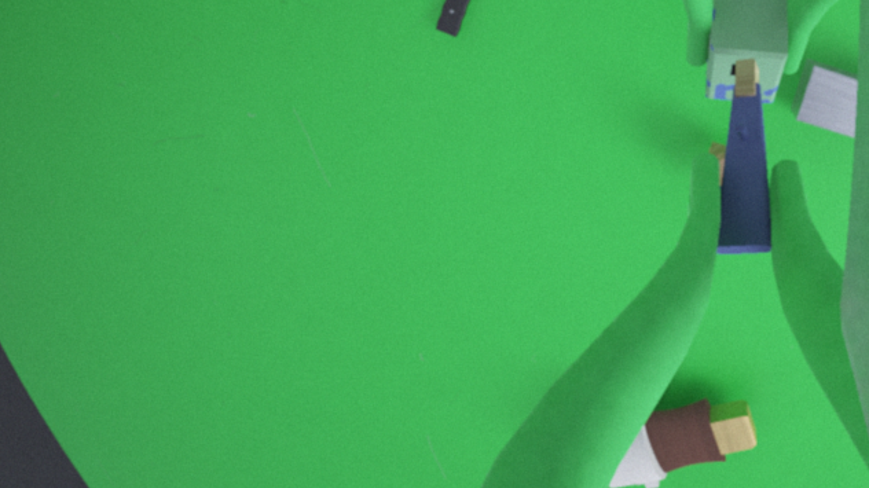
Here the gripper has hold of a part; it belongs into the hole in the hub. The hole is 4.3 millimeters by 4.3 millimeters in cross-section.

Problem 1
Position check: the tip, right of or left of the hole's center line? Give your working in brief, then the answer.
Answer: Tip at (747, 64), hole at (742, 70)
Gap along the axis ≈ 3.1 mm
Pushed straight in, it lands at (747, 51)
Its miss has a component of 4.8 px right
Scale that way ≈ 5.0 px/mm
Offset = 4.8 / 5.0 = 1.0 mm
So: right
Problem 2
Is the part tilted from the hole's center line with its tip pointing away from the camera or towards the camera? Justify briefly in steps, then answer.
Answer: If it were straight, the part would be seen about 59° from end-on
It's seen about 54° from end-on
Its rear end leans 59 - 54 = 5° towards the camera, so its tip points away from the camera
So: away
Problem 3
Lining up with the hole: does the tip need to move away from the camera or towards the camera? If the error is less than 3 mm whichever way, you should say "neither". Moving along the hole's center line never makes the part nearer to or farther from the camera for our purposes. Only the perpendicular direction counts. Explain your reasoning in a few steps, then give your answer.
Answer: Tip at (747, 64), hole at (742, 70)
Gap along the axis ≈ 3.1 mm
Pushed straight in, it lands at (747, 51)
Its miss has a component of 19.7 px towards the camera
Scale that way ≈ 2.57 px/mm
Offset = 19.7 / 2.57 = 7.7 mm
So: away
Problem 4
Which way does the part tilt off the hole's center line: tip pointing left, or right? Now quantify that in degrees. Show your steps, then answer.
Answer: Tip at (747, 64)
30 mm back along its center line: (744, 206)
If it were straight, that would be at (742, 211)
The difference has a component of 1.2 px right
At about 5.72 px/mm, that's 1.2 / 5.72 = 0.2 mm
Its rear end leans asin(0.2 / 30) = 0° that way
So: 0 degrees
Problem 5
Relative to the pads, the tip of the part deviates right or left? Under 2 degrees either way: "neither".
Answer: neither
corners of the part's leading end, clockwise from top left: (735, 60), (754, 57), (758, 68), (740, 70)
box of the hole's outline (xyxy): [731, 64, 753, 76]
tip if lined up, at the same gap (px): (741, 83)
